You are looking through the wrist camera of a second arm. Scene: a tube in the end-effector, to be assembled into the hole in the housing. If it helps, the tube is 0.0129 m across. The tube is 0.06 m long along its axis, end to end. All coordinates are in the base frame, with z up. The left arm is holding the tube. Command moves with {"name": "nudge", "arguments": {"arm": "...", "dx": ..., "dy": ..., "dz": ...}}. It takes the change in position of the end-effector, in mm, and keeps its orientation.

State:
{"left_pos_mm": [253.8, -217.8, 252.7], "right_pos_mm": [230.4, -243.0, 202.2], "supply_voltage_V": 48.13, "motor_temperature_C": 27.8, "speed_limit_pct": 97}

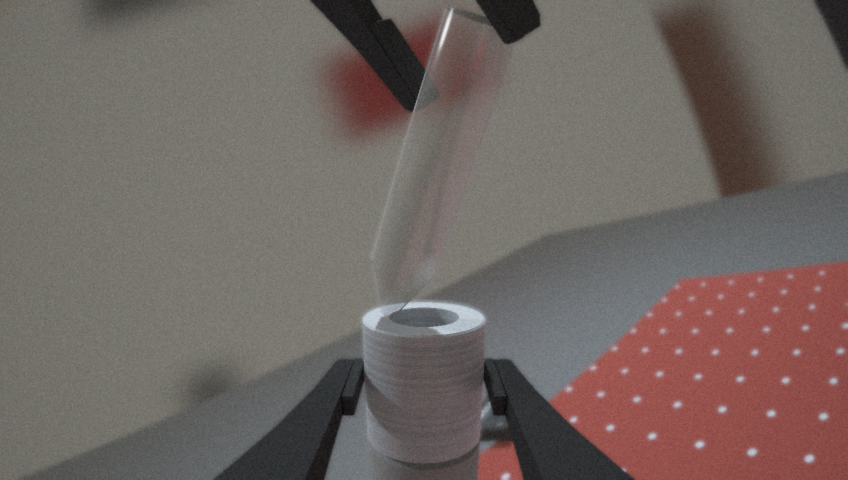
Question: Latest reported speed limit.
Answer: 97%
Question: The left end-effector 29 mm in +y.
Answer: {"name": "nudge", "arguments": {"arm": "left", "dx": 0.0, "dy": 29.0, "dz": 0.0}}
